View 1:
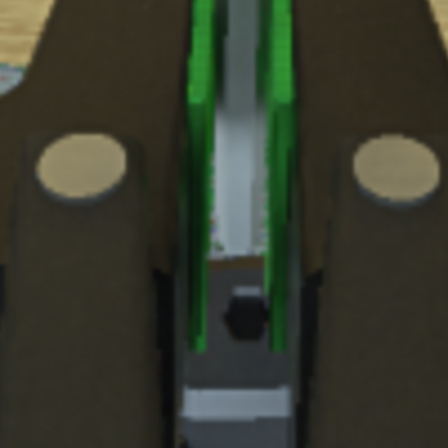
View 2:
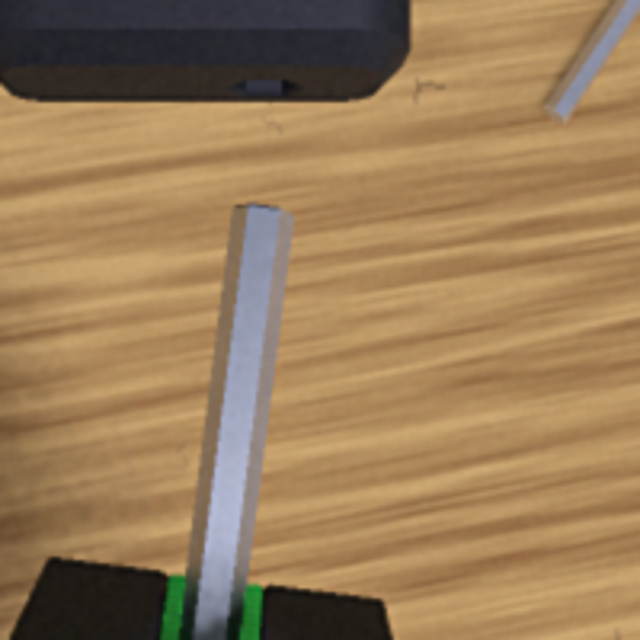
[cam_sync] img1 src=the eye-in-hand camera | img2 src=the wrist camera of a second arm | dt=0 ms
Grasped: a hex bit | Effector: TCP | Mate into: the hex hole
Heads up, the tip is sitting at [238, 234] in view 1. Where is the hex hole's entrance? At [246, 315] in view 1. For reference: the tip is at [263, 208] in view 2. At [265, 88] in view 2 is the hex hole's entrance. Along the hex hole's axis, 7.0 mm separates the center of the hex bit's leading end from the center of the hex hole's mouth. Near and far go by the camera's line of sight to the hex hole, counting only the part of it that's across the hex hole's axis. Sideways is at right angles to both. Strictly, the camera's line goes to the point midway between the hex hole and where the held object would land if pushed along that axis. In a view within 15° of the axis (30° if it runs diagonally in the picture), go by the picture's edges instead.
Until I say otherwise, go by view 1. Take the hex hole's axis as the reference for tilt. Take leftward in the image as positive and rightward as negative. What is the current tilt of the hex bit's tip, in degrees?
7°

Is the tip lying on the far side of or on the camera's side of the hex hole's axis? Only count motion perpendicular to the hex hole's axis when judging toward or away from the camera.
far side

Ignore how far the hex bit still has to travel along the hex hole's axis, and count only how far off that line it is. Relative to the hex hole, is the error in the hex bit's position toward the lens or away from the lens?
Away from the lens
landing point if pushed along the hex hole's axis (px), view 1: [247, 261]
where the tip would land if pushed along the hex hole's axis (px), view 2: [263, 104]
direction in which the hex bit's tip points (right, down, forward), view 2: [0.13, -0.99, -0.04]
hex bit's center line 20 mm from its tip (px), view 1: [240, 143]
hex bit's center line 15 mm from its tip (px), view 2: [235, 429]

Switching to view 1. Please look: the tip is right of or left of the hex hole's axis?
right

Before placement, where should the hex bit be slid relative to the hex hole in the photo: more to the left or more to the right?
It should be slid more to the left.
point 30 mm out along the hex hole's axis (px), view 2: [266, 551]
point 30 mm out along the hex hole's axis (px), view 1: [202, 190]
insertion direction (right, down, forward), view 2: [0.00, -1.00, -0.03]
